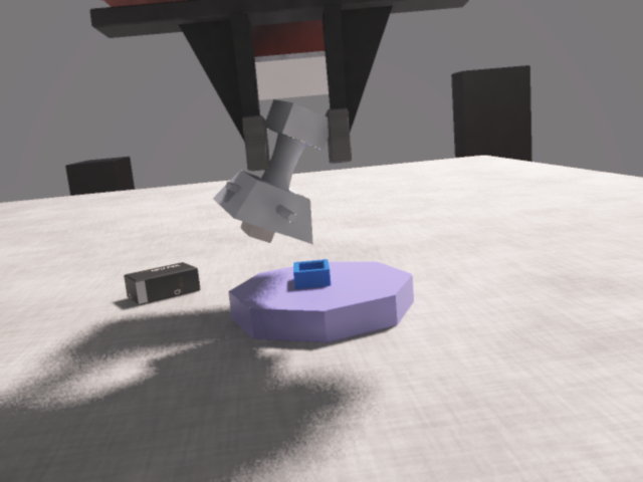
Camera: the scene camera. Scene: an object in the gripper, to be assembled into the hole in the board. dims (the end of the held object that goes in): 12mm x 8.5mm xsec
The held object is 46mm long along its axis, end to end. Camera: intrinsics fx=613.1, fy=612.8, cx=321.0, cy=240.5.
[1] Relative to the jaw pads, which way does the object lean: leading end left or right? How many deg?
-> 27° left
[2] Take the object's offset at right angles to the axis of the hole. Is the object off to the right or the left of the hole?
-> It's off to the left.
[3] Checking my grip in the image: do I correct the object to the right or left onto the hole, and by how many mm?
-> Right, 19.5 mm
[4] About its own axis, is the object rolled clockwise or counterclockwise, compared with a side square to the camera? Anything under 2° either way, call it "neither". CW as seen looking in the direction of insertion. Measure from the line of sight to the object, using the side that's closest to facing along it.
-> Counterclockwise
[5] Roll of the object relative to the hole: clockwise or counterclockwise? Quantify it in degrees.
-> 21° counterclockwise
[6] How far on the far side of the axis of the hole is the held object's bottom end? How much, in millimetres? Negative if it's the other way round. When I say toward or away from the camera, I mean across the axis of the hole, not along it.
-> -23.9
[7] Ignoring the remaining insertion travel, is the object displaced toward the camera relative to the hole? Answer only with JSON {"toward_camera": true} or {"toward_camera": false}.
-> {"toward_camera": true}
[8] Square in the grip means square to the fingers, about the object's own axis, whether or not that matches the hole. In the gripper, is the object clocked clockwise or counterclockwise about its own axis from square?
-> Counterclockwise
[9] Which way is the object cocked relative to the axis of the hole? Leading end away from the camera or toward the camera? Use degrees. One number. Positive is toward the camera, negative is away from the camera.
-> 2
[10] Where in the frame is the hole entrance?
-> (311, 265)
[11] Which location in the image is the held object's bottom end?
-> (255, 235)
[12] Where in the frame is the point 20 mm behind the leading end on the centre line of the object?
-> (275, 182)
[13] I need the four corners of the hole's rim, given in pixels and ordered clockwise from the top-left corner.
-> (298, 262), (322, 260), (324, 268), (298, 270)
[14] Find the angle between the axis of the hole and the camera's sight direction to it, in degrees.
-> 76
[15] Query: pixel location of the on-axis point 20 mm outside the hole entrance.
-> (306, 215)
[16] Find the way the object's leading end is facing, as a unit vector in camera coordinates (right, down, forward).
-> [-0.37, 0.92, 0.11]
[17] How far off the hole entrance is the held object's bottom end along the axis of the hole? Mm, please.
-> 18.4 mm
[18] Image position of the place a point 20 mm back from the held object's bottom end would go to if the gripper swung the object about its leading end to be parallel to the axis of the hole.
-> (248, 178)
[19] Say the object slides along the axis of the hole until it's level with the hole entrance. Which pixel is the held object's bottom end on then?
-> (260, 286)
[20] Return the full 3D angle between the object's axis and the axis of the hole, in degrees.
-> 27
